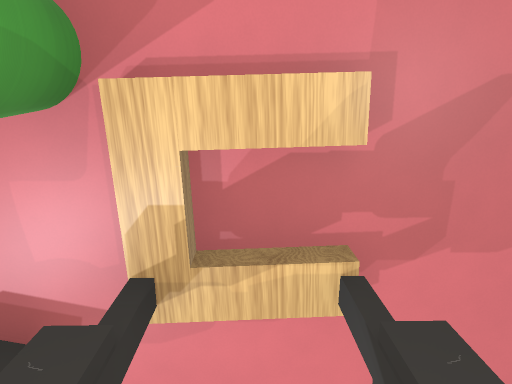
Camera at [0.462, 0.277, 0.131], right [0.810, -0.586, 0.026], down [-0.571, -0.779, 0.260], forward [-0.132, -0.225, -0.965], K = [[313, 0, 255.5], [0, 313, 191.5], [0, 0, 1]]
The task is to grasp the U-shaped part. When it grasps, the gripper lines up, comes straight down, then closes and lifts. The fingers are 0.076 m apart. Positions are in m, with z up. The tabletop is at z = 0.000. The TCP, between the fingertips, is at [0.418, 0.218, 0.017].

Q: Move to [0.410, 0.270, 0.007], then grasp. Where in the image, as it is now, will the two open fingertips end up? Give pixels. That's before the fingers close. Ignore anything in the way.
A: [63, 199] and [250, 198]

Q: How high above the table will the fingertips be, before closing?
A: 0.007 m

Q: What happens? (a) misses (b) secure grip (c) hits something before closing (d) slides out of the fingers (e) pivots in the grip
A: b
